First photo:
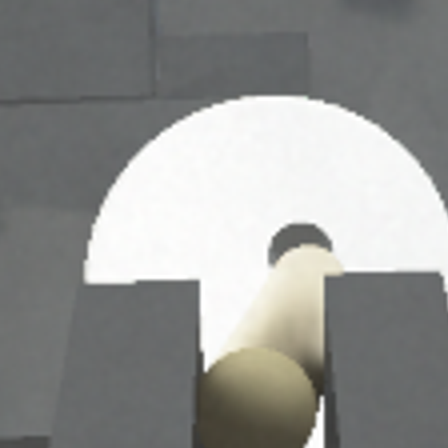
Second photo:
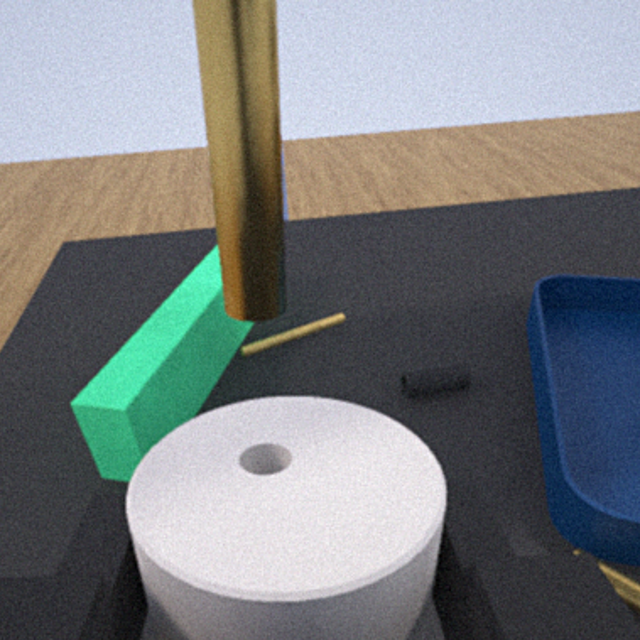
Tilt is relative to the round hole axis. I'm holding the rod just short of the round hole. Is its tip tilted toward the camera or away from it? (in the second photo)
Away from the camera.
